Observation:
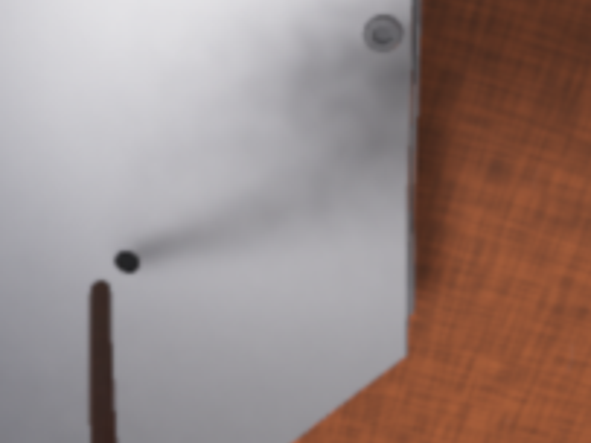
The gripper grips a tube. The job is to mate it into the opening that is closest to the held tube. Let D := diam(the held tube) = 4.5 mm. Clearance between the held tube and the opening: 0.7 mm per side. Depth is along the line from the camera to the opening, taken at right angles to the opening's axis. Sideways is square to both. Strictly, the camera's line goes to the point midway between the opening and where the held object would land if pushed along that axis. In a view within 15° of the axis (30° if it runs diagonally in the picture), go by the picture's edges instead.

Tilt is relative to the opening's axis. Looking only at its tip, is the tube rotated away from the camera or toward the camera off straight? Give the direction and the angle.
Away from the camera, 14.8°
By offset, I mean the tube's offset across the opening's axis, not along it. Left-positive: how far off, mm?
1.9 mm
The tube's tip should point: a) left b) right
b
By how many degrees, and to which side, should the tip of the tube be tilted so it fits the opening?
13.9° to the right
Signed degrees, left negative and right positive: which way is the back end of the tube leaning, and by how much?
+13.9°
